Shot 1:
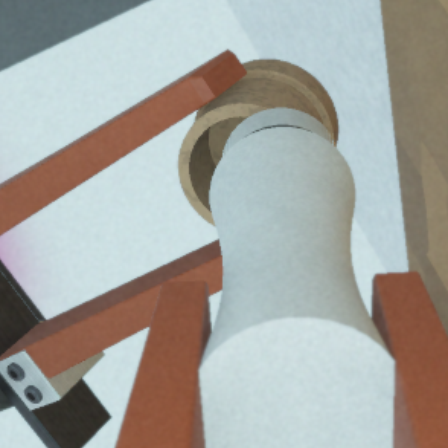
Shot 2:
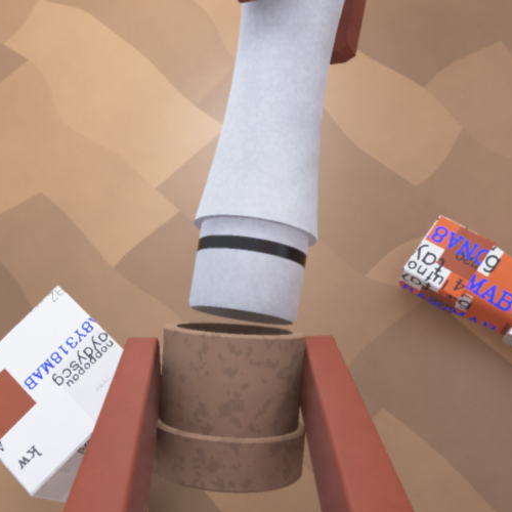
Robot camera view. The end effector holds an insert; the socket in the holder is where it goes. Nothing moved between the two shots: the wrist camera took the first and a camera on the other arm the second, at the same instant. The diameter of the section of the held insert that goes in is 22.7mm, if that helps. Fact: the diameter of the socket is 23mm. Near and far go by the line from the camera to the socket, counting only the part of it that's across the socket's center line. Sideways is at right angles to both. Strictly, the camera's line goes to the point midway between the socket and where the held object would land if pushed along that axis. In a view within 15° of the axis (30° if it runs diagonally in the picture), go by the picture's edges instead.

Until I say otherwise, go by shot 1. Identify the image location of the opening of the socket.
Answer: (245, 173)
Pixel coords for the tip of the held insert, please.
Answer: (280, 163)
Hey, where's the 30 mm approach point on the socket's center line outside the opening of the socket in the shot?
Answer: (211, 235)
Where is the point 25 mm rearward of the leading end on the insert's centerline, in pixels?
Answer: (283, 214)
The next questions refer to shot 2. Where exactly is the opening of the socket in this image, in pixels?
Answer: (234, 328)
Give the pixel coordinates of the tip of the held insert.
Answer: (241, 315)
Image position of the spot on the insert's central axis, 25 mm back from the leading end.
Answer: (260, 197)
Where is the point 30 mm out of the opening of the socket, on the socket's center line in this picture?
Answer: (244, 171)
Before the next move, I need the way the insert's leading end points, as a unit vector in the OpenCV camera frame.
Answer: [-0.16, 0.99, -0.01]
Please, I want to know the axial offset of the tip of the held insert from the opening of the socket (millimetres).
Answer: 2 mm
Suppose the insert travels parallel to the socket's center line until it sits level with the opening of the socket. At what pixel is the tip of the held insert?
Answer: (241, 326)
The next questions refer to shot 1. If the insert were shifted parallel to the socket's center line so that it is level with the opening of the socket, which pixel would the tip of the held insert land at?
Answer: (282, 159)
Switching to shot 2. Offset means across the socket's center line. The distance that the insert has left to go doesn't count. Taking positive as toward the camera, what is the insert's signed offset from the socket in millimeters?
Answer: -8 mm
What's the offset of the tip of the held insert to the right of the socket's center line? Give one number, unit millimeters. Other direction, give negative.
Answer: 1
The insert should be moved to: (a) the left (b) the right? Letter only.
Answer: a
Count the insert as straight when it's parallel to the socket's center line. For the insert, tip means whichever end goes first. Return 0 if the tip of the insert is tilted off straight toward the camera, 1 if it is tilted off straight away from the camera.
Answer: 0
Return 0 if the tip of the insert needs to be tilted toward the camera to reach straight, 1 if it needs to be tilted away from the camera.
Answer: 1
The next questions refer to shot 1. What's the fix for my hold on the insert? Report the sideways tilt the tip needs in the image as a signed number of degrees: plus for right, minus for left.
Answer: 9°
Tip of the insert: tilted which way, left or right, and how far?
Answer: 9° to the left
